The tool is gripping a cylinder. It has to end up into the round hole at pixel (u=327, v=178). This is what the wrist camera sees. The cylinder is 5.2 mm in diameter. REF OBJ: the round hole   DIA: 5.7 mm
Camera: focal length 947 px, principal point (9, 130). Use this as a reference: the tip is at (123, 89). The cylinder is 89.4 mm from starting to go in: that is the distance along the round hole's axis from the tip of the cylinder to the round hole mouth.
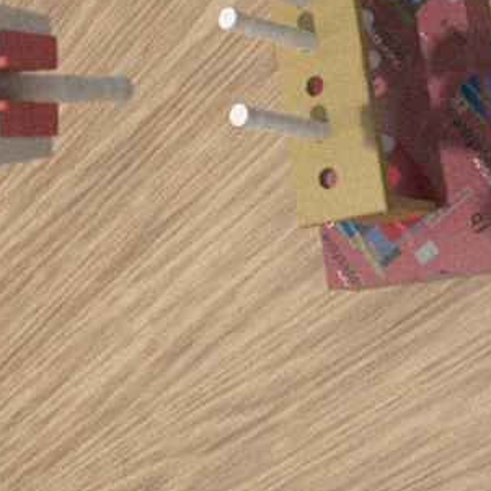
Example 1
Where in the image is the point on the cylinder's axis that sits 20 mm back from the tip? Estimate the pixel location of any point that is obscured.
(49, 88)
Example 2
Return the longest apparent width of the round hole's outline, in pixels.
22
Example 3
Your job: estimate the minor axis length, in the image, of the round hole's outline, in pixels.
19
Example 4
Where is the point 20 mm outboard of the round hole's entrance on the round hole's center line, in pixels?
(279, 170)
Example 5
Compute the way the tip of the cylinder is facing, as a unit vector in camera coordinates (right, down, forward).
[0.74, -0.02, 0.67]
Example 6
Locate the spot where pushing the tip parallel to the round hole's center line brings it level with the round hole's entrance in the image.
(388, 144)
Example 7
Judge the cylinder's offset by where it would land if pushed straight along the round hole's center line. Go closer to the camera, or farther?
Farther.
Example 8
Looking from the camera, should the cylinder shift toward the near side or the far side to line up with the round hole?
Far side
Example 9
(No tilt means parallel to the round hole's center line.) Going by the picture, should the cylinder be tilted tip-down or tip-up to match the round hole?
tip-down
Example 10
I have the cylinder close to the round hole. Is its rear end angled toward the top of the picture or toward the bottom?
Bottom
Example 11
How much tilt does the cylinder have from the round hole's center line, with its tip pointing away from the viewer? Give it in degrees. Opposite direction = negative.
7
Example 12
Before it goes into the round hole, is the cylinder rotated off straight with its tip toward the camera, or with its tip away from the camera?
It's rotated with its tip away from the camera.
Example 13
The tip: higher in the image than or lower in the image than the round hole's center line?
higher
